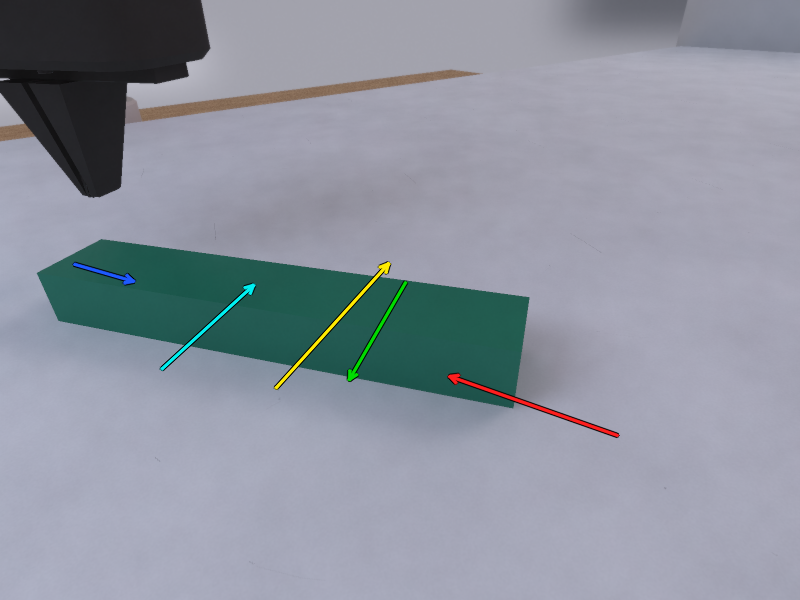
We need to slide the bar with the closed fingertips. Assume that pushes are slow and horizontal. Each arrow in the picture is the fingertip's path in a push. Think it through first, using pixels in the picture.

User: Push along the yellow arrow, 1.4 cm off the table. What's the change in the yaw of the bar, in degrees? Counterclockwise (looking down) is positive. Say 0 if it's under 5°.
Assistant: Center of mass: [274, 310]
Path: [276, 387] to [388, 263]
Looking along the push, its line passes 2.9 cm right of the center of mass.
Pushing on the right turns it counterclockwise.
Answer: 38
